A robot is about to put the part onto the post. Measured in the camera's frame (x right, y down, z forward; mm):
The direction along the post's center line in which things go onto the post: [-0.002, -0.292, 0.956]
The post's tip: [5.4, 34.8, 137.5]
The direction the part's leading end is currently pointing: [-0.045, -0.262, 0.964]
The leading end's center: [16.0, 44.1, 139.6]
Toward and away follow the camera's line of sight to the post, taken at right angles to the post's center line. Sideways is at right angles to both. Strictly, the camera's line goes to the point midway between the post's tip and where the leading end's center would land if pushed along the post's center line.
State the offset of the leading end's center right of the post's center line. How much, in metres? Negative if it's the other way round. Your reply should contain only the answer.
+0.0092
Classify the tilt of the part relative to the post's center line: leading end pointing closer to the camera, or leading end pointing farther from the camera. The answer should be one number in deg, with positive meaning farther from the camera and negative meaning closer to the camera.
+1
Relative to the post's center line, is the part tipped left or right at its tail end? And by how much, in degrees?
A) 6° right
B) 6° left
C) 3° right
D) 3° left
C
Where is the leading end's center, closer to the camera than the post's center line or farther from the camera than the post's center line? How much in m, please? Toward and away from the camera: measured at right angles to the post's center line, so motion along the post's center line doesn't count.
0.0109 m farther
